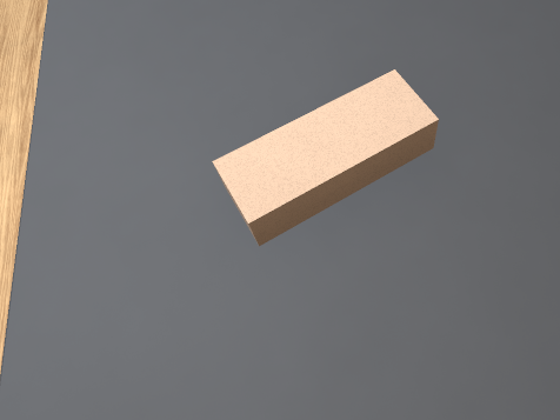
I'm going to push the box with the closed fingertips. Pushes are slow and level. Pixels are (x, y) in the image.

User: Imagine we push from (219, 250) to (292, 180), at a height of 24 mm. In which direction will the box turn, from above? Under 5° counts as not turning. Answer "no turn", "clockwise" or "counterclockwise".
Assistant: no turn
